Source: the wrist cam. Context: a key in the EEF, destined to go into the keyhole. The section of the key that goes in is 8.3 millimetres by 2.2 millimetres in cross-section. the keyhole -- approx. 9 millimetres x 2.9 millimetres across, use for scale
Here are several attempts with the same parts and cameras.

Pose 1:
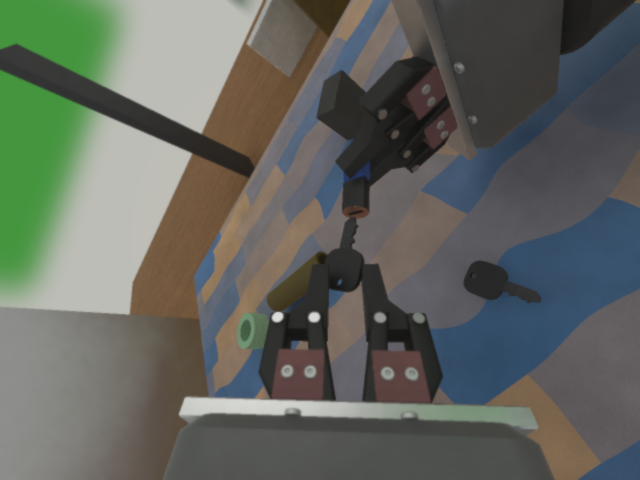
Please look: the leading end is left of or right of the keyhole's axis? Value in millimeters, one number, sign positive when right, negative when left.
-1
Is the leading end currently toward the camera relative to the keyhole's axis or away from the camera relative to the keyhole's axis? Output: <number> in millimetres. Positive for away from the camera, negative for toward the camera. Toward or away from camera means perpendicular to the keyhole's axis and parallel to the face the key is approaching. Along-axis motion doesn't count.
1
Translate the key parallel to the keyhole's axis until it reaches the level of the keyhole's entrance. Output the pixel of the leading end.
[353, 213]

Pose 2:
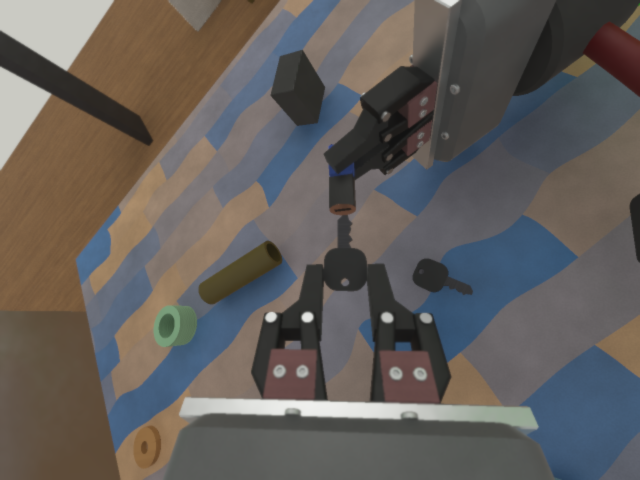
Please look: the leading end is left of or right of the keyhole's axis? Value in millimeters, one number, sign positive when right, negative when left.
1
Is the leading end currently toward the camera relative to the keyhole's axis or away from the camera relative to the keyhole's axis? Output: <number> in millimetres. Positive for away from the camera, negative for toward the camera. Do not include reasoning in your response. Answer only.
1
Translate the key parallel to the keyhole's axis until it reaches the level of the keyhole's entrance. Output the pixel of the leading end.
[345, 210]

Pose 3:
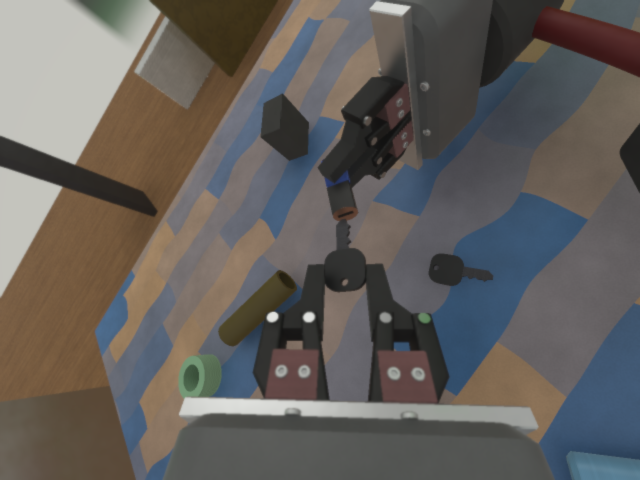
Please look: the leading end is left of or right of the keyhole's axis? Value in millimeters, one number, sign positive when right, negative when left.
-2
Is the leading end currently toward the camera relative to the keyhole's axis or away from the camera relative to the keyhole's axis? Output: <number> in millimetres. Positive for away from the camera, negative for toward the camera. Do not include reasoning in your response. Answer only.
1
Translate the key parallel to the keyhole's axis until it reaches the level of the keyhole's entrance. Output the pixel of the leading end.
[342, 215]

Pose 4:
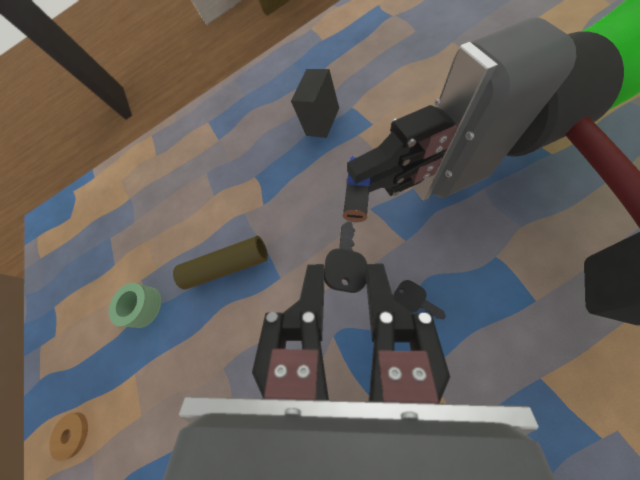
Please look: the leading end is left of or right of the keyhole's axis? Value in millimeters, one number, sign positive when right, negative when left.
-3
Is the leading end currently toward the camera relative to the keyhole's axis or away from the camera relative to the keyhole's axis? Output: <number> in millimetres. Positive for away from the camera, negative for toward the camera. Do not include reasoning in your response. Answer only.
-2
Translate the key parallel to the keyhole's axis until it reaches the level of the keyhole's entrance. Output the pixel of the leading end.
[350, 214]

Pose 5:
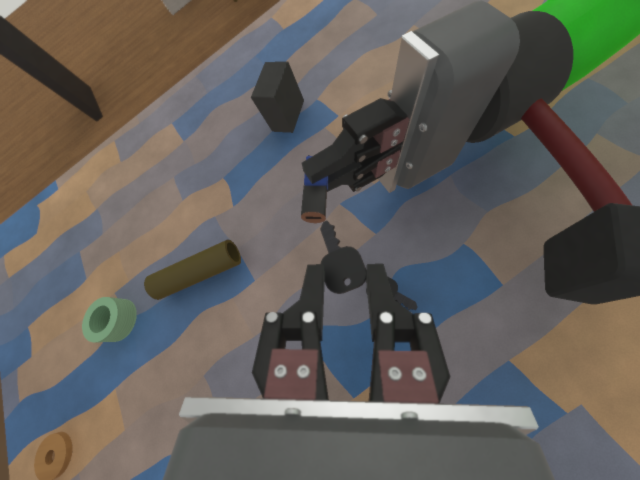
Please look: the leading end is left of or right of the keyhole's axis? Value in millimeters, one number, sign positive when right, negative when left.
7
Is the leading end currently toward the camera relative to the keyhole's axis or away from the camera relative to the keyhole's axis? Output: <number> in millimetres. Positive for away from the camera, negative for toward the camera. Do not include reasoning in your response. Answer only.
-3
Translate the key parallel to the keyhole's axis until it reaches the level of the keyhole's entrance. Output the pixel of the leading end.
[326, 216]

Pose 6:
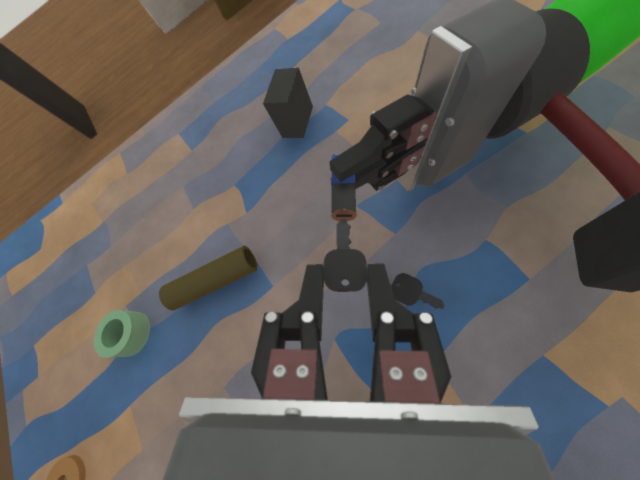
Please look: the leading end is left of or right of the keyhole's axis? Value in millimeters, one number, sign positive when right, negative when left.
0
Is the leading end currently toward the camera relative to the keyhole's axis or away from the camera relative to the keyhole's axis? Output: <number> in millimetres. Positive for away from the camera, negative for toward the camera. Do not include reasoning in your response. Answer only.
0
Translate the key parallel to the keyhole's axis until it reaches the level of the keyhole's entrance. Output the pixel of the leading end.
[343, 215]
